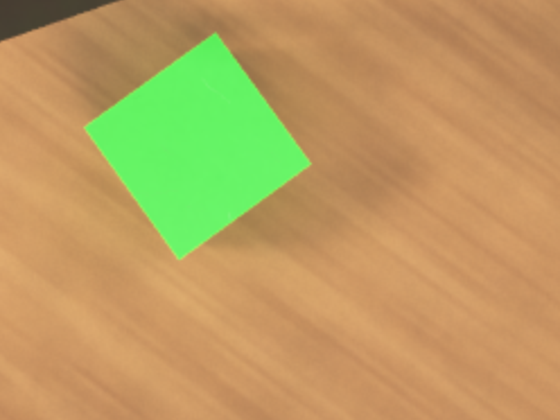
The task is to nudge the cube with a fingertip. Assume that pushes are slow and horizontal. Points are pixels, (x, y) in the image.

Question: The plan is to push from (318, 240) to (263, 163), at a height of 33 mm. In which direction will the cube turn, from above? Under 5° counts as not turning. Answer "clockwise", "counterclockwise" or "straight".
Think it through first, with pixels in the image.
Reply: In the image, it goes mostly up.
The center of mass is at (197, 146).
The push's line passes right of the center of mass.
Pushing up, right of the center of mass, turns it counterclockwise.
Answer: counterclockwise
